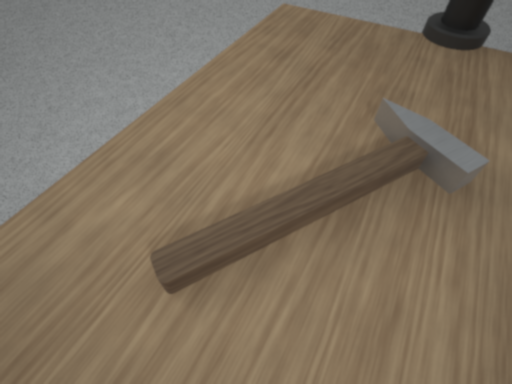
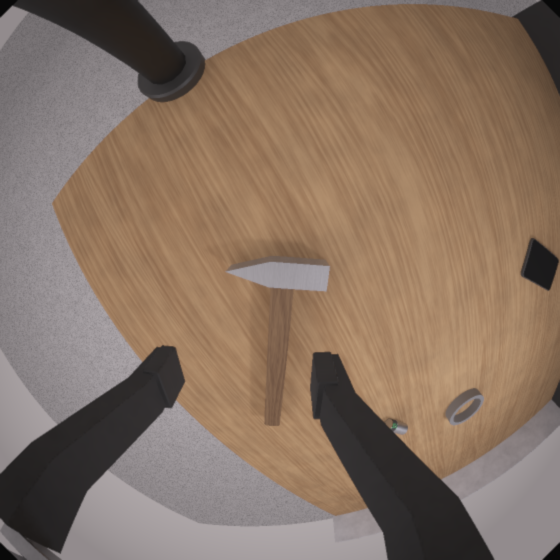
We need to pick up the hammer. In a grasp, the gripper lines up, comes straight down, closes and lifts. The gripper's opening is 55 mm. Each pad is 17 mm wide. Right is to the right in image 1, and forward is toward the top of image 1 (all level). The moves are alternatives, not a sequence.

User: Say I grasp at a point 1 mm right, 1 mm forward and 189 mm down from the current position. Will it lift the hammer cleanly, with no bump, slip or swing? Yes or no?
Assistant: No

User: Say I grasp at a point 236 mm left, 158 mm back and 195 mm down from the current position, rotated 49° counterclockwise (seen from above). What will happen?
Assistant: It slips out as the fingers close.

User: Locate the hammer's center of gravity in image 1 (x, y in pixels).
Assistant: (414, 153)
